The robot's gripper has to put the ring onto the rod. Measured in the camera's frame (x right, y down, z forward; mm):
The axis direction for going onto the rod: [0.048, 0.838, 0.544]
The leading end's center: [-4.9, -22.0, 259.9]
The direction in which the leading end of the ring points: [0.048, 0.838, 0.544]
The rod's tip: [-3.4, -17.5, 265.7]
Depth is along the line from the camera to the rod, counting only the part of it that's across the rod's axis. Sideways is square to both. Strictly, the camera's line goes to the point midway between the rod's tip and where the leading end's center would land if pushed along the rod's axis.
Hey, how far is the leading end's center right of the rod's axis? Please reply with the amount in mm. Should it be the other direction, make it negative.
-1.3
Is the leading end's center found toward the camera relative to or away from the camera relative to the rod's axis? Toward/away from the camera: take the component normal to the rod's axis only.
toward
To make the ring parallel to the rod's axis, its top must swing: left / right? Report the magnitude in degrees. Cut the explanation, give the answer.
0 deg
